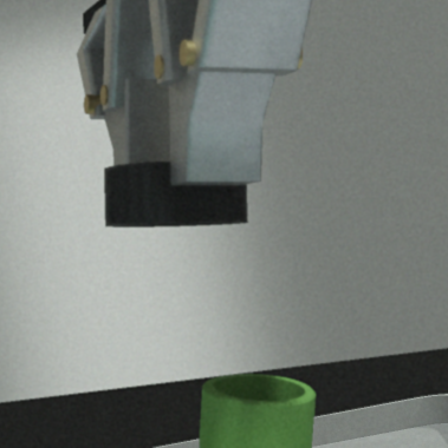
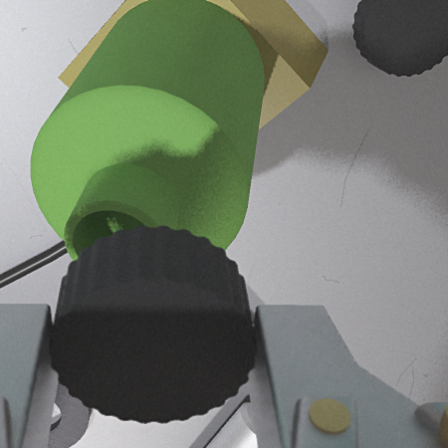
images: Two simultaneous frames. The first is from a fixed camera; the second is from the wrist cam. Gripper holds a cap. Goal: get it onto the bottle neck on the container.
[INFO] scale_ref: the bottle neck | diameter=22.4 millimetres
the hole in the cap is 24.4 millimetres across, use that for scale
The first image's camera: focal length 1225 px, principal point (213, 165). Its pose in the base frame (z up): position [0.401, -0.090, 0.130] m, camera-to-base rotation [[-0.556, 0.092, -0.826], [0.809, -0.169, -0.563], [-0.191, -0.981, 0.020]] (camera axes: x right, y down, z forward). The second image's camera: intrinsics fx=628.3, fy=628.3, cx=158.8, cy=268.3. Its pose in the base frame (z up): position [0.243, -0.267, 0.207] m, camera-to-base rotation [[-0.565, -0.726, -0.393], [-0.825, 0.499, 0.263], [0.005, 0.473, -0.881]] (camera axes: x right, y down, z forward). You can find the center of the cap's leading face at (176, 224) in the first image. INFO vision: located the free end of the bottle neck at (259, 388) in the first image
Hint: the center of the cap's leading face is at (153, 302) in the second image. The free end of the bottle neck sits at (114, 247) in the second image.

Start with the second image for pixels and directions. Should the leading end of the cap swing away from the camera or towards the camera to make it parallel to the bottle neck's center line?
Towards

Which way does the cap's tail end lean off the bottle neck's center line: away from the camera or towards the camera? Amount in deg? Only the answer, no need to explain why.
4° towards

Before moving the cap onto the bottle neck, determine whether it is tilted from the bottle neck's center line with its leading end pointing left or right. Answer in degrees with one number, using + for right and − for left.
-10

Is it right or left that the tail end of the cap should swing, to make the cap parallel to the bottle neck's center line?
Left

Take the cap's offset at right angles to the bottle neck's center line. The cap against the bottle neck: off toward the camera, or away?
toward the camera
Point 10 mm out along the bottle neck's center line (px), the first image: (262, 338)
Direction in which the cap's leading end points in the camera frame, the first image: [0.03, 1.00, -0.08]
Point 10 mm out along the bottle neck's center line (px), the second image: (102, 277)
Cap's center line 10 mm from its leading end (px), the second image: (153, 349)
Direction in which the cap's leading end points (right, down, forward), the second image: [0.00, -0.62, 0.79]
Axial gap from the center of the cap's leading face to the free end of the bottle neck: 3.05 cm
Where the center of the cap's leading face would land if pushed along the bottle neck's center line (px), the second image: (183, 195)
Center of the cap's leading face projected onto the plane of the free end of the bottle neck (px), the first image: (167, 371)
